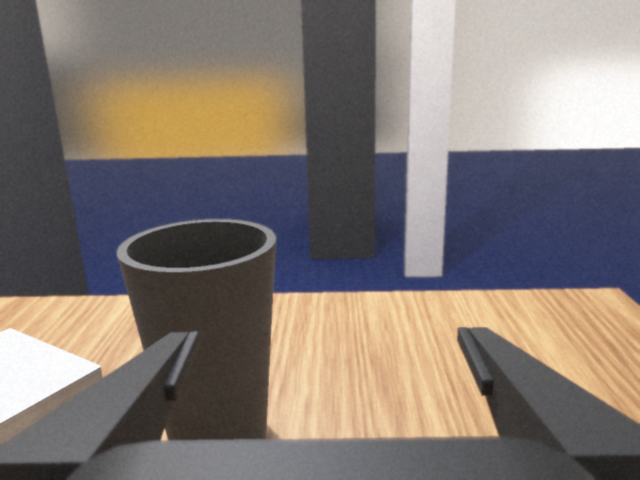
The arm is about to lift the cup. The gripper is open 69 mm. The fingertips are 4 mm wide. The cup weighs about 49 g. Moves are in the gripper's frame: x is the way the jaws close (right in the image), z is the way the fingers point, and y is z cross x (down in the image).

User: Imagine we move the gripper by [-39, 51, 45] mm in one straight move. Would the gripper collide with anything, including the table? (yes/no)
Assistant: no

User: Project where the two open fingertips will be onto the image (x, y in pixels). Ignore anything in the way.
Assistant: [137, 399] and [319, 396]

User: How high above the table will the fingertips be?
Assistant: 40 mm
